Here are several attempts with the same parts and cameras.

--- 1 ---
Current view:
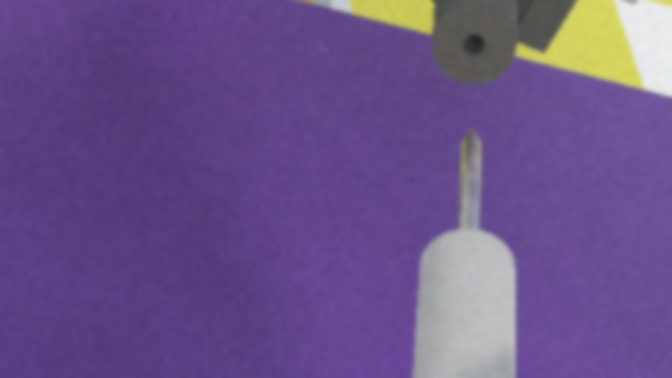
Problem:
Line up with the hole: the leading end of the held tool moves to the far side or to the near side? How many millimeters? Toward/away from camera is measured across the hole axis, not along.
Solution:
0 mm

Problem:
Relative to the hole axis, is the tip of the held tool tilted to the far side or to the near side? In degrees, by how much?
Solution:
0 degrees

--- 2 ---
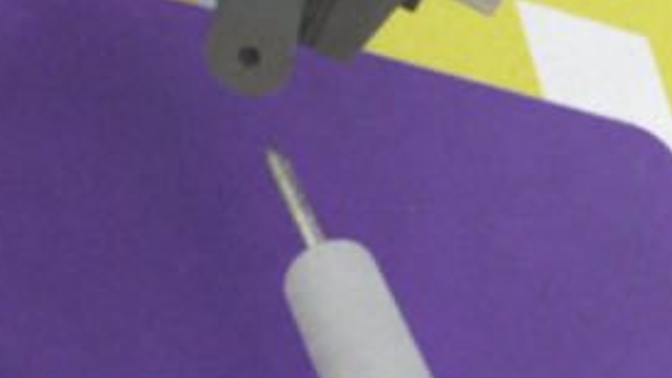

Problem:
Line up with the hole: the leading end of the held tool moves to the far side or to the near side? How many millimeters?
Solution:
0 mm

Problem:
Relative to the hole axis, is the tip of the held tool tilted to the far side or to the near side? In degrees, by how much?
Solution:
far side, 6 degrees

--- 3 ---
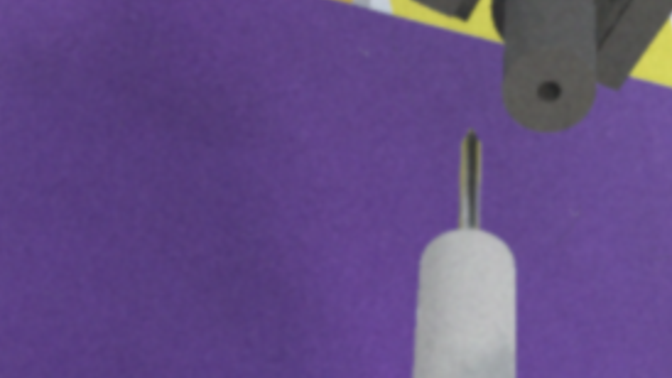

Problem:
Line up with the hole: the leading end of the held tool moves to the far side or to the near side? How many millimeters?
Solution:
near side, 4 mm

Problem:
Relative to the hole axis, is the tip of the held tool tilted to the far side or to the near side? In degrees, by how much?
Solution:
far side, 1 degree

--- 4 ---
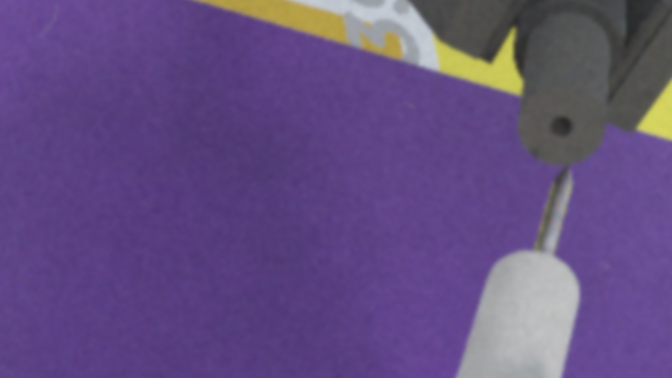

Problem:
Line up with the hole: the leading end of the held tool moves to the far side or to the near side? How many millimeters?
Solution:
0 mm

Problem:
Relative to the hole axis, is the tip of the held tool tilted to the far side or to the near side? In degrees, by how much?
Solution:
far side, 2 degrees

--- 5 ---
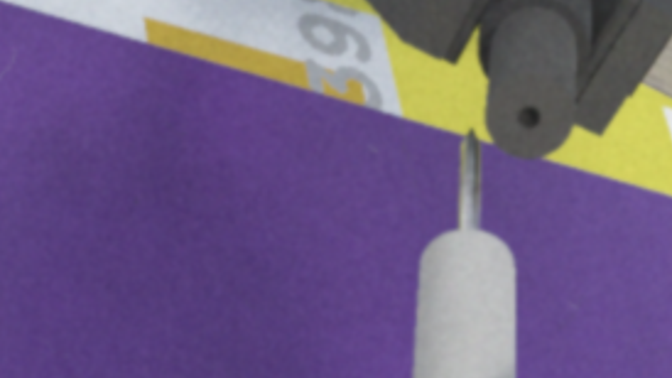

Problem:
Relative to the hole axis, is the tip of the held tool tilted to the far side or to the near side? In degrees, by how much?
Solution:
near side, 5 degrees

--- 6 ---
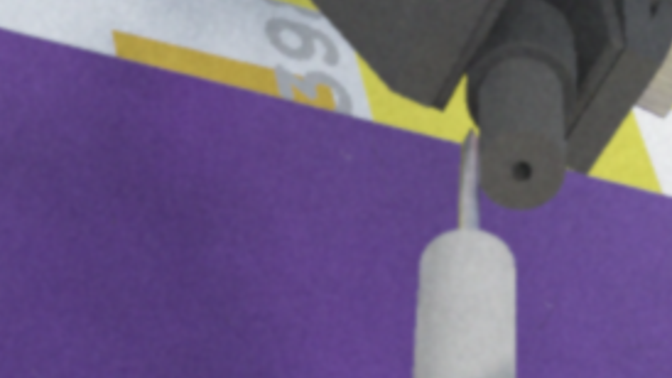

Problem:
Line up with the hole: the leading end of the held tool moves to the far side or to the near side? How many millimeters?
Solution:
far side, 5 mm

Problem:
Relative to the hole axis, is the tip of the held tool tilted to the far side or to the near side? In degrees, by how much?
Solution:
near side, 3 degrees

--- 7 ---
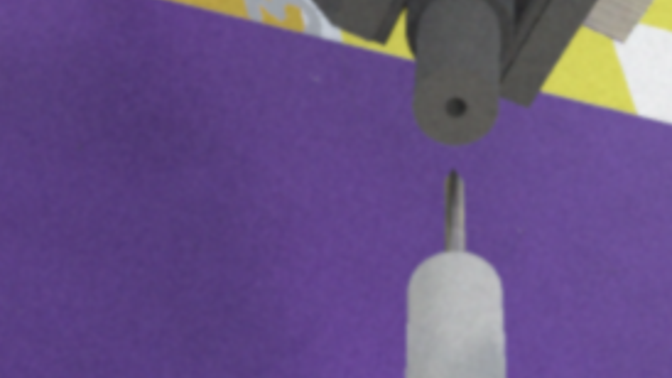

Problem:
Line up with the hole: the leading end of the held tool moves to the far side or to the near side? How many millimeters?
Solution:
near side, 1 mm

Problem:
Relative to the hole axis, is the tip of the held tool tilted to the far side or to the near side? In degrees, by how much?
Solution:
far side, 5 degrees

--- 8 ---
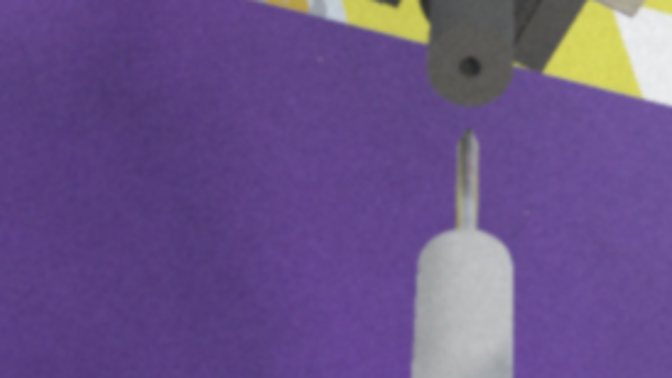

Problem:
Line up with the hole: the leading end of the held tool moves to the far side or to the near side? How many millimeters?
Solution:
0 mm

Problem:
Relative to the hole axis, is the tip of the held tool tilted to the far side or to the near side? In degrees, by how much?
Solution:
0 degrees
